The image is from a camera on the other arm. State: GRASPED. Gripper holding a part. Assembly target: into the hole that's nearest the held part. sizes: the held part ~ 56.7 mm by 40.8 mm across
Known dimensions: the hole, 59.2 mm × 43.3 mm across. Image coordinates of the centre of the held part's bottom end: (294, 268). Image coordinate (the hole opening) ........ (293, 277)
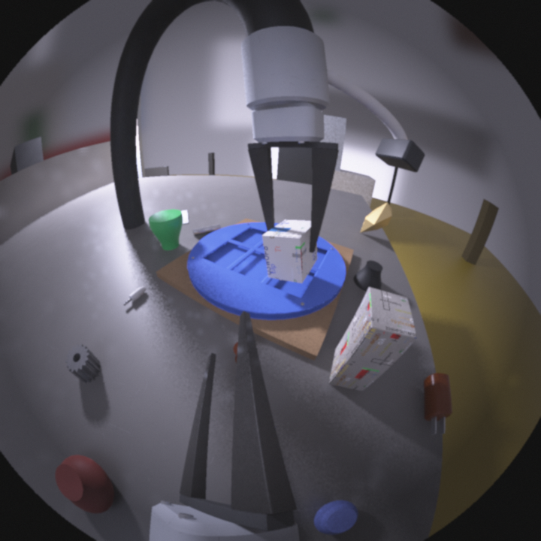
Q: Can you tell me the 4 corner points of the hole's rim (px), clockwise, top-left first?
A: (287, 260), (316, 271), (301, 297), (267, 284)
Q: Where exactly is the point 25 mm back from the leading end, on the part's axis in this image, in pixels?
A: (292, 248)
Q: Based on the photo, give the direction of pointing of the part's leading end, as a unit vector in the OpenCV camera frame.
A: [0.14, 0.87, 0.47]
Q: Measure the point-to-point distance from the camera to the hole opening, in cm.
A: 24.9 cm
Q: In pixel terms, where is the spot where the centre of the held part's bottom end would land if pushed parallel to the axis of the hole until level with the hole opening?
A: (292, 278)
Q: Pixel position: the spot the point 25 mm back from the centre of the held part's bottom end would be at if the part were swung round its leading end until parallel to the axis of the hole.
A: (297, 249)
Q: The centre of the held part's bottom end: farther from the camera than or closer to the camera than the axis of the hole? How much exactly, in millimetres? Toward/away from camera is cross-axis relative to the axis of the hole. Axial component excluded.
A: 3.7 mm closer
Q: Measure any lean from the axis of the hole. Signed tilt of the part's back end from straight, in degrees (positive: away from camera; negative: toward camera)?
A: +4.6°
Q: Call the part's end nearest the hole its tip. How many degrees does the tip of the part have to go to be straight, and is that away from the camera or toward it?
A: 4.6°, away from the camera
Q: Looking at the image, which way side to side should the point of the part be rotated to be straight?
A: Left
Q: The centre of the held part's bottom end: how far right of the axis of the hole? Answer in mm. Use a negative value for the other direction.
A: -1.3
